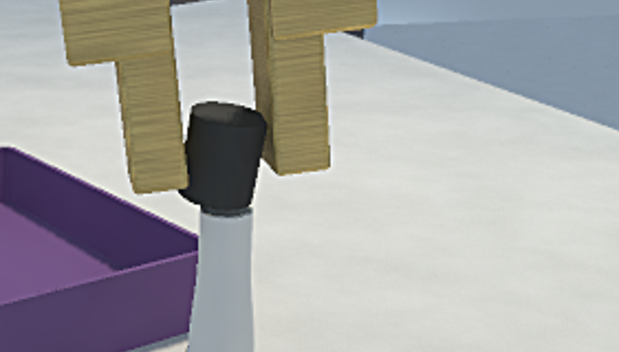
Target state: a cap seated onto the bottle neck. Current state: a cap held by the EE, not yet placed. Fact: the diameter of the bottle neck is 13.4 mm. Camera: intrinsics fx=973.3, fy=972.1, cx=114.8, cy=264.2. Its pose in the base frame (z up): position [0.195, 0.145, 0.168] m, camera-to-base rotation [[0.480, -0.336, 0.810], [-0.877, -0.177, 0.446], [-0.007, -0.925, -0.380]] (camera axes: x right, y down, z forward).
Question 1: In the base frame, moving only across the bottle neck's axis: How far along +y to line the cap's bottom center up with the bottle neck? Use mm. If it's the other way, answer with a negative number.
-2.8
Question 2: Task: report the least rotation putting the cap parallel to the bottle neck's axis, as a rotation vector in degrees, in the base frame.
[-9, 0, 0]
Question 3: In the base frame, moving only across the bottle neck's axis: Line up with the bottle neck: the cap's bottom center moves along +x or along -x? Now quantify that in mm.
+x, 1.4 mm
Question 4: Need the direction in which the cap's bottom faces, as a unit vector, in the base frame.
[0.00, 0.16, -0.99]
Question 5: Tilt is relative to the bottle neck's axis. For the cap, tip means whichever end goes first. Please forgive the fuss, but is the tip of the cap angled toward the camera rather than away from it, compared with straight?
No
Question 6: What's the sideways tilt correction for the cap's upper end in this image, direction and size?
Left, 8°
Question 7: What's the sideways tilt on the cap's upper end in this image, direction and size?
Right, 8°
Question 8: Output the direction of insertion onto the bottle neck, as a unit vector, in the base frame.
[0.00, 0.00, -1.00]
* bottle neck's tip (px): (226, 208)
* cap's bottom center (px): (214, 195)
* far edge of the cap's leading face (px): (215, 181)
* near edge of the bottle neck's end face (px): (226, 217)
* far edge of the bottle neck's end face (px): (226, 200)
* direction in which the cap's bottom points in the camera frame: [-0.13, 0.88, 0.45]
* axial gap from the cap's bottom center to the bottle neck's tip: 3.5 mm
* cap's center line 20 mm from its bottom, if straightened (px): (217, 115)
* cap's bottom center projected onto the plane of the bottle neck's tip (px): (214, 208)
